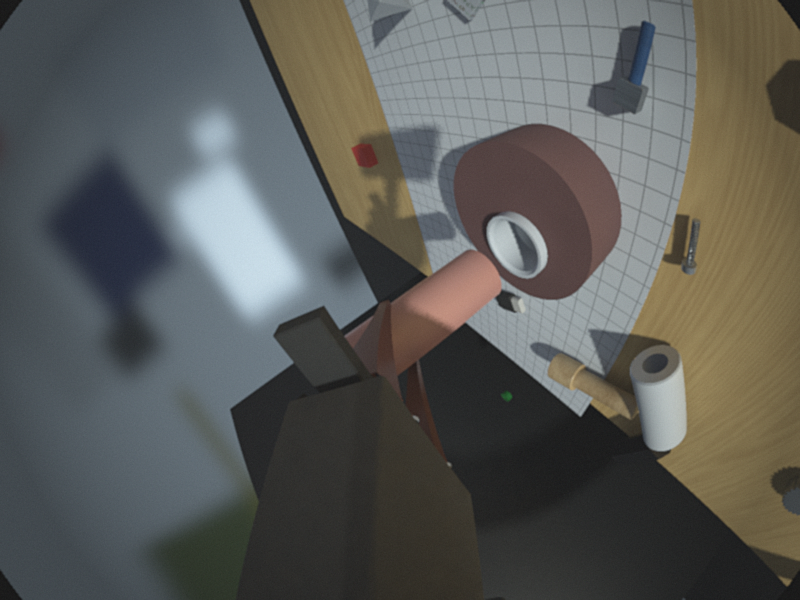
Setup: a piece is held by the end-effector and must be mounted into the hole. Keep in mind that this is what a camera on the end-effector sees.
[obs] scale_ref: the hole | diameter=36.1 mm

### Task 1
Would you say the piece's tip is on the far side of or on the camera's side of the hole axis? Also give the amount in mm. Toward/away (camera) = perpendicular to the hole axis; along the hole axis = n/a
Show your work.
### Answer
Tip at (480, 273), hole at (512, 248)
Gap along the axis ≈ 26.7 mm
Pushed straight in, it lands at (509, 250)
Its miss has a component of 4.0 px away from the camera
Scale that way ≈ 0.91 px/mm
Offset = 4.0 / 0.91 = 4.4 mm
Answer: Far side, 4.4 mm

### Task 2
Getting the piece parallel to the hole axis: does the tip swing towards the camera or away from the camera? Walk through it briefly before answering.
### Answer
If it were straight, the piece would be seen about 62° from end-on
It's seen about 59° from end-on
Its tail end leans 62 - 59 = 3° towards the camera, so its tip points away from the camera
Answer: Towards

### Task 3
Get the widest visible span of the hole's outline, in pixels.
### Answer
58 px

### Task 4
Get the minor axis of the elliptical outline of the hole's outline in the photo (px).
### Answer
33 px

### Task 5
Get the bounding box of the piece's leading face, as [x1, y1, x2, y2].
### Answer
[461, 249, 501, 295]

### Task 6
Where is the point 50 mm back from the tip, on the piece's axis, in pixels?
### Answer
(415, 322)

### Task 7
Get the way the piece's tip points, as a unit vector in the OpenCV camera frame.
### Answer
[0.79, -0.56, 0.26]

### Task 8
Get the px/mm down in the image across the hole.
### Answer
1.6

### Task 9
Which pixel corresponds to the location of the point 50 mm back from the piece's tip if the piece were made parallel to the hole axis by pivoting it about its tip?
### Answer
(415, 323)

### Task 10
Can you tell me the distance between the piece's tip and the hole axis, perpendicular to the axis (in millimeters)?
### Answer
4.4 mm
